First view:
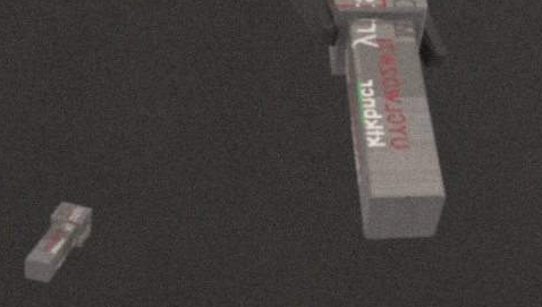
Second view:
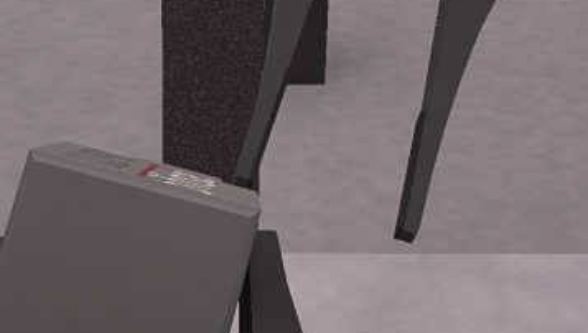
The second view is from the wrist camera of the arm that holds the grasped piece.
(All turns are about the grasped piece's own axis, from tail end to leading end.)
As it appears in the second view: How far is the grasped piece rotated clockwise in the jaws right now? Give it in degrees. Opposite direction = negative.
+16
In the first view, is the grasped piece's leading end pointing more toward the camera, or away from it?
toward
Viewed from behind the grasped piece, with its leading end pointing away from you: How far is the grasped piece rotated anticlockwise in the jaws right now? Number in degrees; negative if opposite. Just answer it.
-16
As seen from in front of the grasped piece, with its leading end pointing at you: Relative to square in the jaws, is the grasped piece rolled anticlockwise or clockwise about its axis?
anticlockwise
